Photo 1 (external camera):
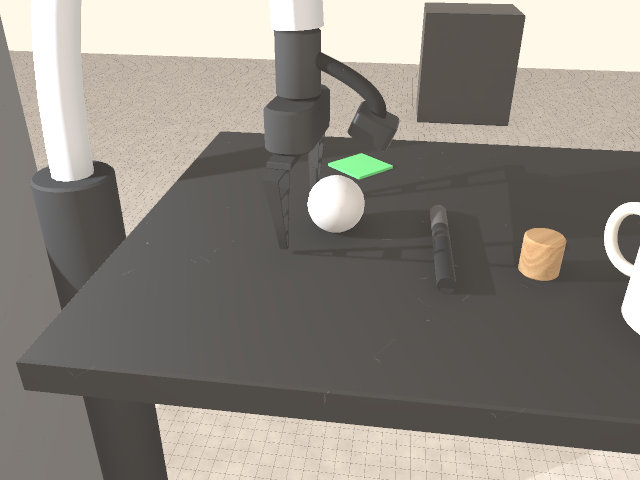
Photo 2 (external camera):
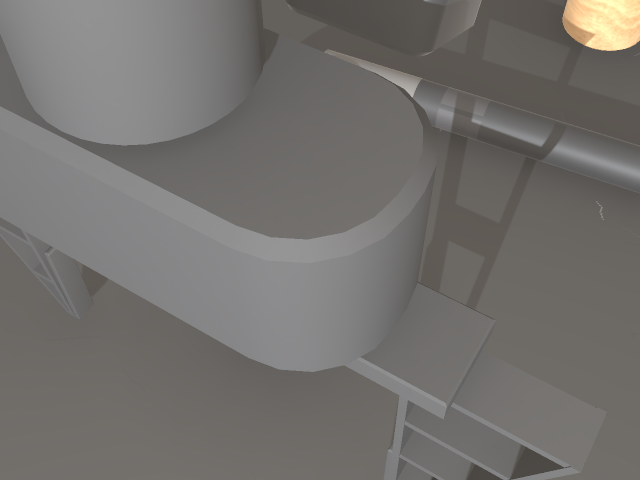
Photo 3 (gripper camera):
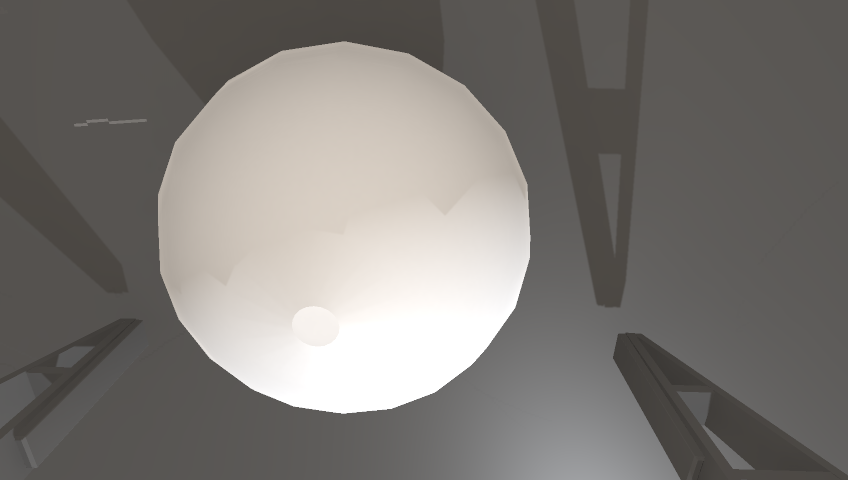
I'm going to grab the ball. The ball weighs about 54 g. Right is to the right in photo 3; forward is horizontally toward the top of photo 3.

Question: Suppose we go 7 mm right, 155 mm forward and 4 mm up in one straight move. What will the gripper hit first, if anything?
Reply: The marker
